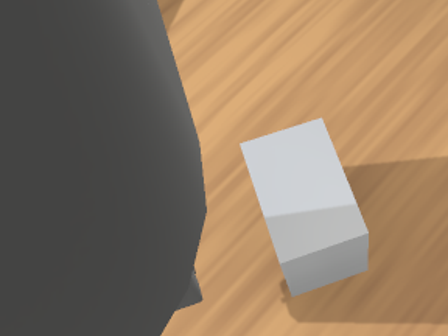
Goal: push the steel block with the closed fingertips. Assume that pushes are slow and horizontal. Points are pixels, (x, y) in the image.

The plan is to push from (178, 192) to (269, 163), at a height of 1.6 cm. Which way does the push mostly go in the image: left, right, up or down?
right

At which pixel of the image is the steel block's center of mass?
(306, 210)

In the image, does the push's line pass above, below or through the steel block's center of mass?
Above it

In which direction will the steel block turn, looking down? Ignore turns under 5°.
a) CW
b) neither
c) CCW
a
